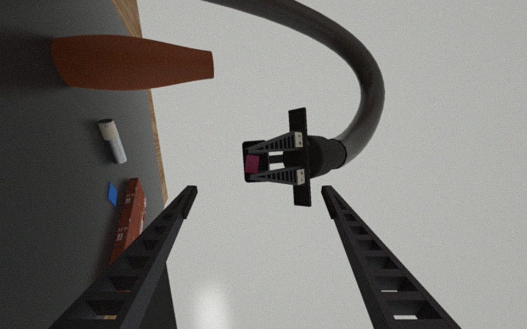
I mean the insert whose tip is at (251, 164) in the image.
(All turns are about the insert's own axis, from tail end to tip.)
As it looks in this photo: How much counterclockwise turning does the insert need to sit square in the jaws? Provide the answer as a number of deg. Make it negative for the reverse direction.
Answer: 11
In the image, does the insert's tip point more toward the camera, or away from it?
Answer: toward
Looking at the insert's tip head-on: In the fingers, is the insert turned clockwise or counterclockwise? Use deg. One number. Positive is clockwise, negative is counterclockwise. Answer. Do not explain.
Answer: 11
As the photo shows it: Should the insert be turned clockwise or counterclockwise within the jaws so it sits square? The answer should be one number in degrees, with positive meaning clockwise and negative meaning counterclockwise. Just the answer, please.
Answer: -11
